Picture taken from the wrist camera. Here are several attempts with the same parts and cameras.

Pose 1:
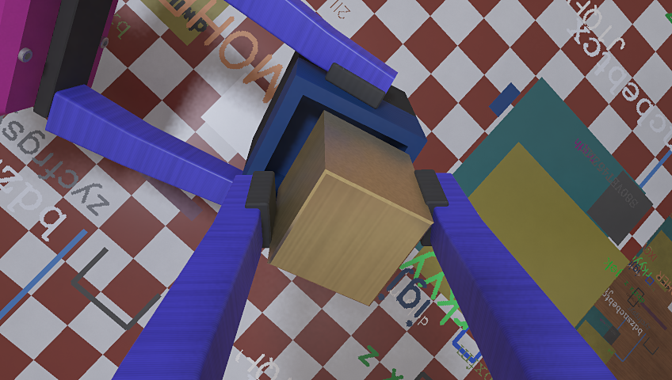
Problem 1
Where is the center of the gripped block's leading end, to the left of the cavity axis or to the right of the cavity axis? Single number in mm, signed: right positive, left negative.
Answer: 4.5
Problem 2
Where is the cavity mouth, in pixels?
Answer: (329, 169)

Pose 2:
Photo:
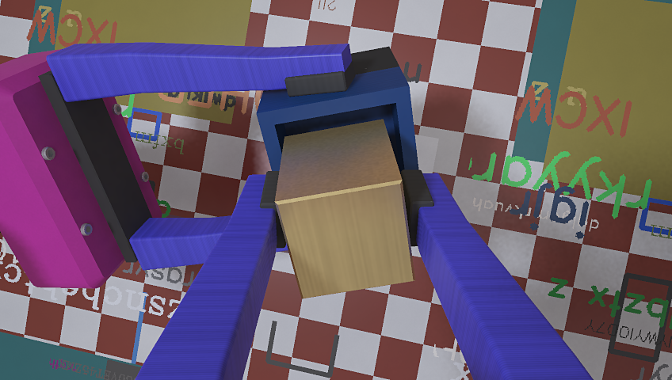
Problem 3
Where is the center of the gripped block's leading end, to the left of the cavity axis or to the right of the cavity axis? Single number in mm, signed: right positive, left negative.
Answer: -1.1
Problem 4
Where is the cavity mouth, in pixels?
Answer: (345, 168)

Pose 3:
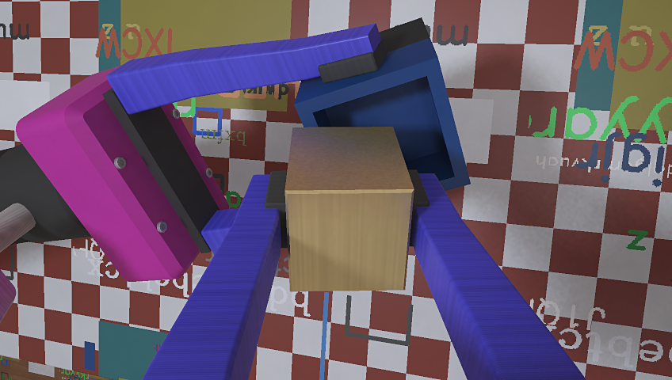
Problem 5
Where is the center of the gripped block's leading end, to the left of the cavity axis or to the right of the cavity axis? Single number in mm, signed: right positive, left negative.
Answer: -14.9
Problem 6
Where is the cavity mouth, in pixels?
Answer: (385, 145)

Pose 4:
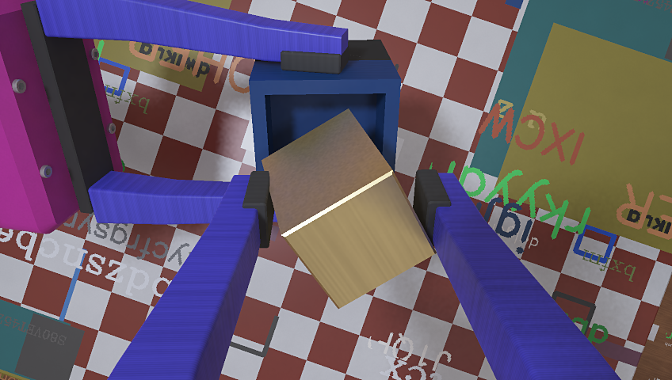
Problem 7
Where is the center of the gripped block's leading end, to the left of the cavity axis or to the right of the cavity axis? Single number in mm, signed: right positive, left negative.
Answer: 0.0
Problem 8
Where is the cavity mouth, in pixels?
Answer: (325, 149)

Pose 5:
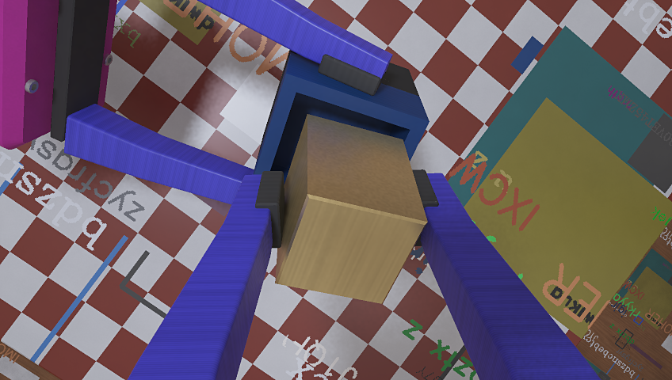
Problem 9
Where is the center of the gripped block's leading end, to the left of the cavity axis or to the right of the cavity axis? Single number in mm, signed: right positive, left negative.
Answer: 2.0
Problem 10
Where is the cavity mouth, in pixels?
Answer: (334, 161)

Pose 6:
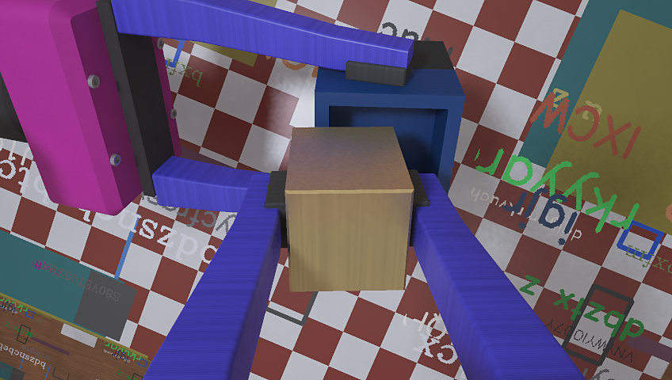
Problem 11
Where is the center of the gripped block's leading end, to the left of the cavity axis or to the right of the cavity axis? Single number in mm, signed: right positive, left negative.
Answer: -14.6
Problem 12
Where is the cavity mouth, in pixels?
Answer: (384, 158)

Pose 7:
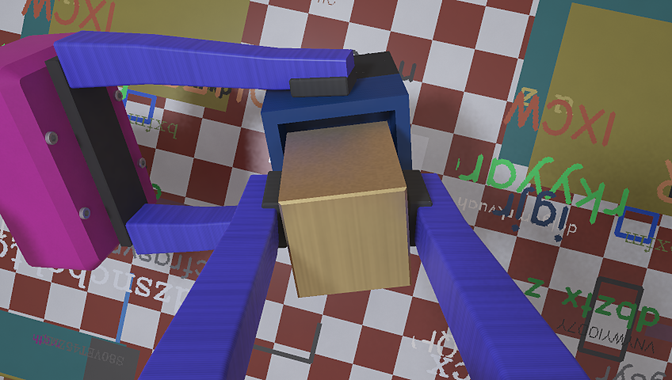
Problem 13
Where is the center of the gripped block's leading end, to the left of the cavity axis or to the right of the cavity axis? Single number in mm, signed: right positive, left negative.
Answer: -0.1
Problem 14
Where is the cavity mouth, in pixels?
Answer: (342, 169)

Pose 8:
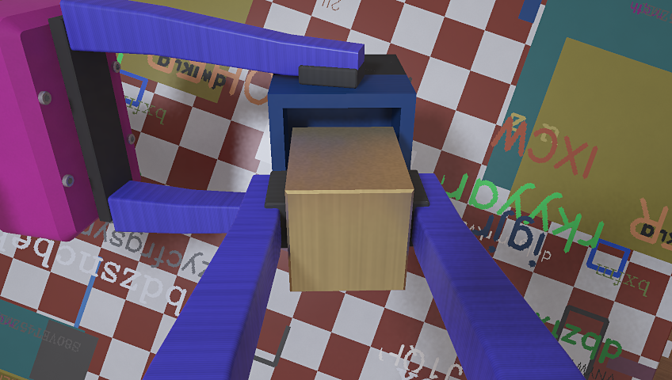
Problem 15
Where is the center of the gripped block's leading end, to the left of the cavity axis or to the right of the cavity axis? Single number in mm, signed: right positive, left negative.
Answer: 0.0
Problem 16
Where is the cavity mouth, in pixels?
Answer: (341, 161)
